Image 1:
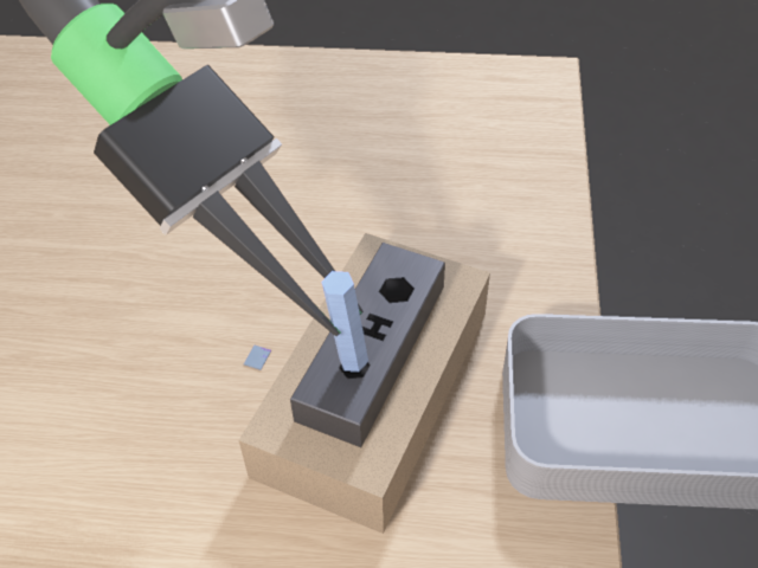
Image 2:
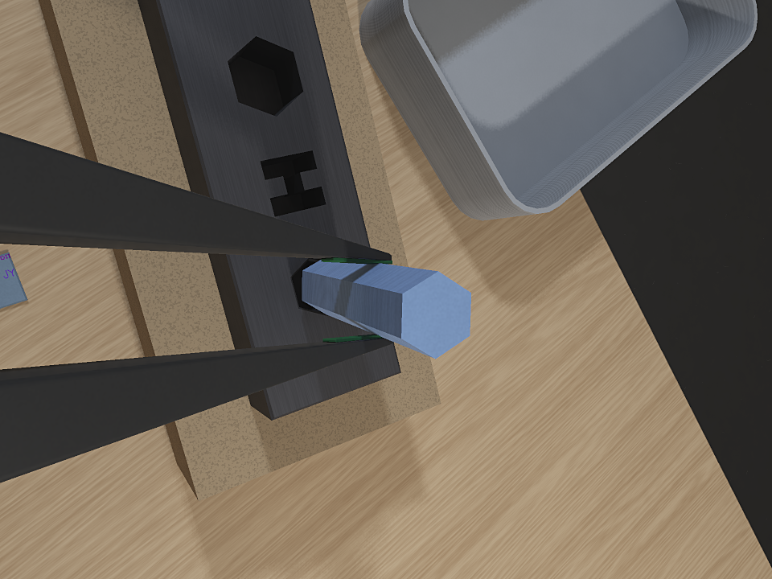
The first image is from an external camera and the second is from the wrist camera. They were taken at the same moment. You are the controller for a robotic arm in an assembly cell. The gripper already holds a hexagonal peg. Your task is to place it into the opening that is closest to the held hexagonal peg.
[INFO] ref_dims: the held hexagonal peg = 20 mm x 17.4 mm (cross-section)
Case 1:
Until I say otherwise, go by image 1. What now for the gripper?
Tilt the hexagonal peg's back end 5° right, pivoting on its tip. Twist it 15° counterclockwise, as seen from its back end. Then slide it straight in.
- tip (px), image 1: [353, 359]
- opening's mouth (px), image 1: [354, 366]
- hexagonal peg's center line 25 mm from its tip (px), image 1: [349, 338]
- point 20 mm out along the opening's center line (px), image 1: [353, 349]
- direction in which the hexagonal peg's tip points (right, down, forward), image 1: [0.09, 0.62, 0.78]
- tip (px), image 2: [326, 285]
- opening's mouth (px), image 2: [320, 285]
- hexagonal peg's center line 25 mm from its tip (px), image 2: [350, 291]
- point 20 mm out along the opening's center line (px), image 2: [341, 286]
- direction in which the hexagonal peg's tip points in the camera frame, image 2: [-0.38, -0.09, 0.92]
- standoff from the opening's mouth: 0.0074 m
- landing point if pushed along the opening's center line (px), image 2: [319, 284]
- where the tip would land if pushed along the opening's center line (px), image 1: [354, 366]
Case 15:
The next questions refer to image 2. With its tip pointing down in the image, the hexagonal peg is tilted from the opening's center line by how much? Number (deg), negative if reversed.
-4
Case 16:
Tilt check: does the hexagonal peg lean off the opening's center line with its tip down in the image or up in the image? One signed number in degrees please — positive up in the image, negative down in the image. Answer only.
4
